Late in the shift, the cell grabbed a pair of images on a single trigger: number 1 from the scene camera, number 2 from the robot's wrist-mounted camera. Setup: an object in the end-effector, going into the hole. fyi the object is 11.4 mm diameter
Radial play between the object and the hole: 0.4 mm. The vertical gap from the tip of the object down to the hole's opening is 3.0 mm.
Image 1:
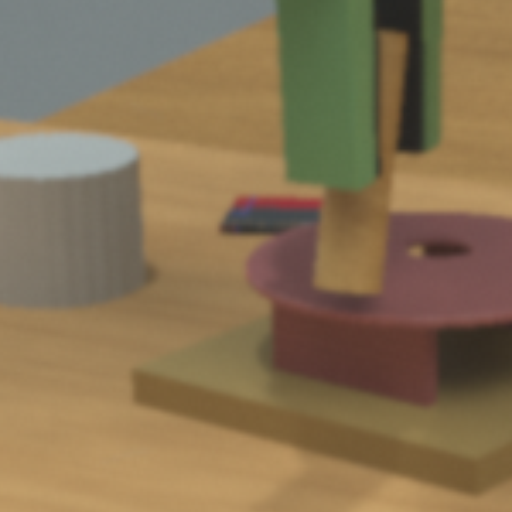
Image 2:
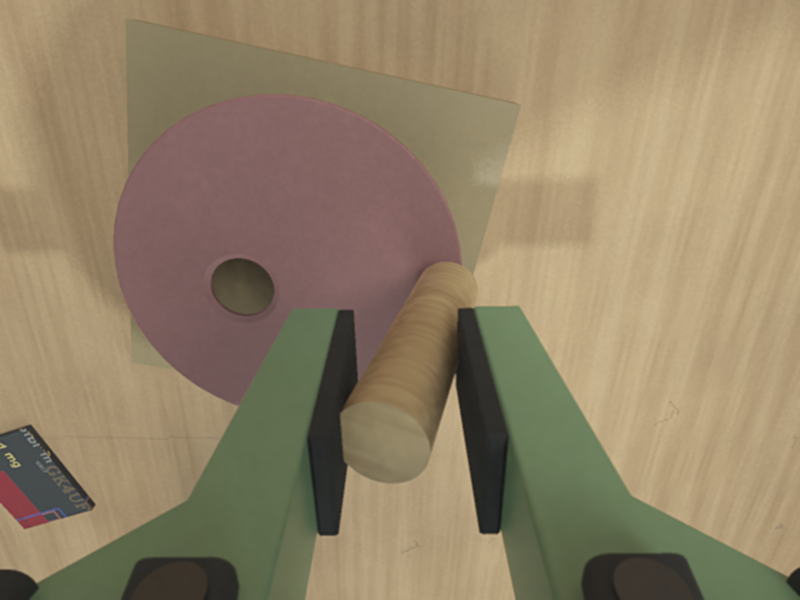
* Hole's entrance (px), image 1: (440, 245)
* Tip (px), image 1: (347, 289)
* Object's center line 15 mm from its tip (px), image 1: (356, 200)
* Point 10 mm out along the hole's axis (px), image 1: (439, 192)
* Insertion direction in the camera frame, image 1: [-0.01, 0.92, 0.38]
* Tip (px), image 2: (447, 290)
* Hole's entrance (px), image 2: (241, 289)
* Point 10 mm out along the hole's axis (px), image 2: (225, 312)
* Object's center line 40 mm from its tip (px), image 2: (388, 425)
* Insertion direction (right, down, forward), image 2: [0.00, -0.42, 0.91]
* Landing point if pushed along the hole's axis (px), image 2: (446, 284)
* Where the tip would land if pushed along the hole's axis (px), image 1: (348, 306)
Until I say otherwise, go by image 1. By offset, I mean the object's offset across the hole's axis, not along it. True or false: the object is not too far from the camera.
True
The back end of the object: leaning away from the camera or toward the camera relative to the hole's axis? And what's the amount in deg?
Away, 13 degrees
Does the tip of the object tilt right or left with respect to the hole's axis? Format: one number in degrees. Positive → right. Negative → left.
-6
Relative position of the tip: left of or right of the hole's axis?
Left
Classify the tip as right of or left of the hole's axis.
Left
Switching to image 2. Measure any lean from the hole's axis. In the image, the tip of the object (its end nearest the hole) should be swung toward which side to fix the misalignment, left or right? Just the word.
left
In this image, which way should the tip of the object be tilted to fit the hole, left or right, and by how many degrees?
Left, 14 degrees
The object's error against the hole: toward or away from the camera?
Toward
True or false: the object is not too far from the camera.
True
